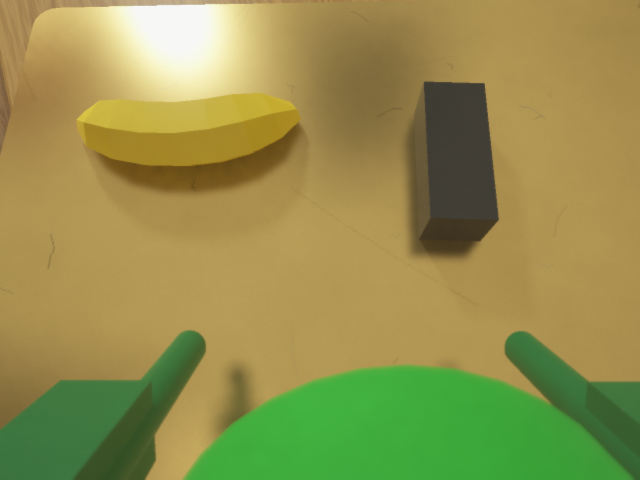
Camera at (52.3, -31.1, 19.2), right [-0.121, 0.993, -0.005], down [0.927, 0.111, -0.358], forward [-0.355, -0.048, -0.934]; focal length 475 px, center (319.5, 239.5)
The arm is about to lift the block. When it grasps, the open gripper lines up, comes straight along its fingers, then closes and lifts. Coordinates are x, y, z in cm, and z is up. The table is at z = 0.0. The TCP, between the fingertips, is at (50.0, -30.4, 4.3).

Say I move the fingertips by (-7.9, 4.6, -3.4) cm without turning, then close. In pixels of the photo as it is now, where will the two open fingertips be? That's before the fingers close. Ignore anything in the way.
(367, 187) and (581, 187)

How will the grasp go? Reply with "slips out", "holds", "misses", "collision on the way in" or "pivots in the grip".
holds

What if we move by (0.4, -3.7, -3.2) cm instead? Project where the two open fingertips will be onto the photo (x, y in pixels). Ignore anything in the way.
(126, 356) and (372, 357)

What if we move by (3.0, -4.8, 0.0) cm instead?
(22, 430) and (337, 431)

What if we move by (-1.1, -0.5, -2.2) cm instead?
(211, 323) and (466, 323)
